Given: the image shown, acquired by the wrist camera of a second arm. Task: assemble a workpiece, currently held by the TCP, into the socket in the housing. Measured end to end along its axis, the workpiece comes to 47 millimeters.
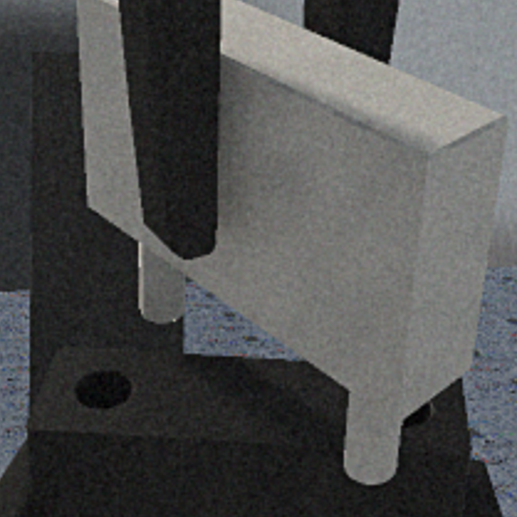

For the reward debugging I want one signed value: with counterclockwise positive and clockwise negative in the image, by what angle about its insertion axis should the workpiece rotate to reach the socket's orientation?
43°

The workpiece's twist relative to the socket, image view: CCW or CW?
CW

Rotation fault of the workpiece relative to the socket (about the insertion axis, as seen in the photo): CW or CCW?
CW

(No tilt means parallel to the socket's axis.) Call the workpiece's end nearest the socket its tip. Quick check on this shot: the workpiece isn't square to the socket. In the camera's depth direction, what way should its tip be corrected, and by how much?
Toward the camera, 2°

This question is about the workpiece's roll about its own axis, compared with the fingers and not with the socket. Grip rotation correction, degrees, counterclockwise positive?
-12°

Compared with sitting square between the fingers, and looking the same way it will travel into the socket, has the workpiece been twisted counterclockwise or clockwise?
counterclockwise
